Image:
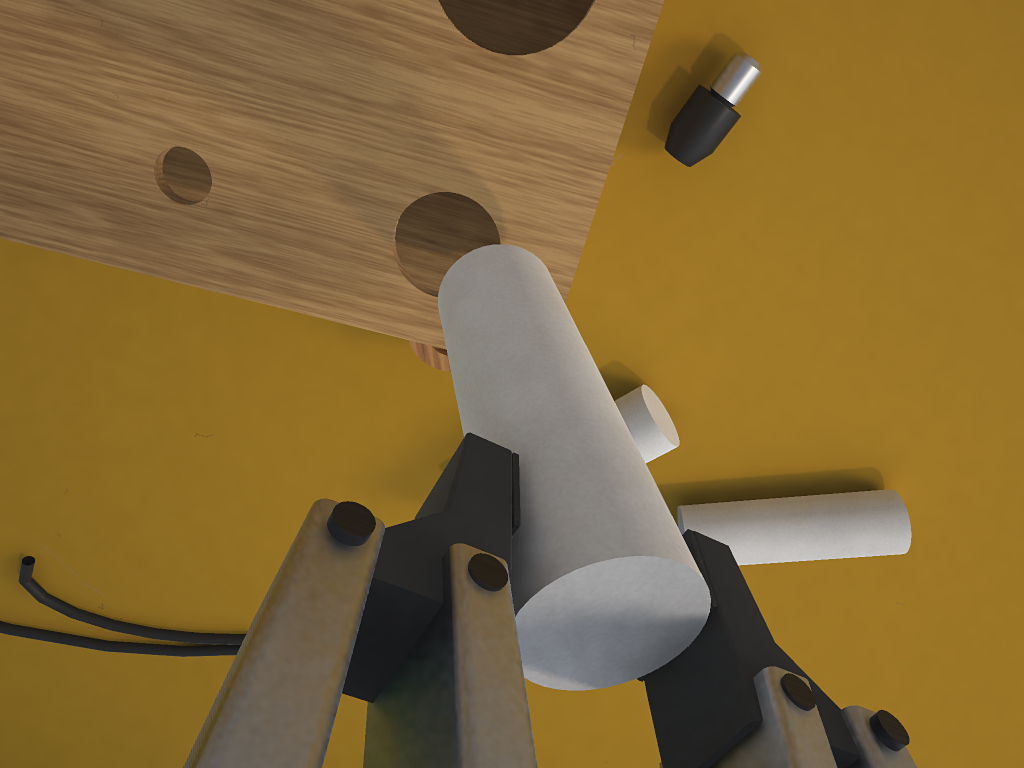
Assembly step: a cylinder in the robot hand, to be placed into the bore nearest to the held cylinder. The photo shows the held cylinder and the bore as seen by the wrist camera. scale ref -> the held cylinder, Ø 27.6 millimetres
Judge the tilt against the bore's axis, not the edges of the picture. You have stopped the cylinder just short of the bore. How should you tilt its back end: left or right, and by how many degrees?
Left, 11.5°
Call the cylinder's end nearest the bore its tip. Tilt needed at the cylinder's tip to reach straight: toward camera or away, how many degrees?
Away, 7.6°
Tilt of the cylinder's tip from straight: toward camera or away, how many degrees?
Toward, 7.6°
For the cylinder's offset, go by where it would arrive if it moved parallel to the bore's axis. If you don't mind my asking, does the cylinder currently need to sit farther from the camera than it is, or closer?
closer
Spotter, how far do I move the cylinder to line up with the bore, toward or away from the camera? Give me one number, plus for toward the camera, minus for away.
+4.0 mm
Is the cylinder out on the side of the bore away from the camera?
Yes
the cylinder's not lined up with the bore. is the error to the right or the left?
to the right
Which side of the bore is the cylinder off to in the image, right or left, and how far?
Right, 14.1 mm
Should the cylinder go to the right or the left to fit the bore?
It should go to the left.
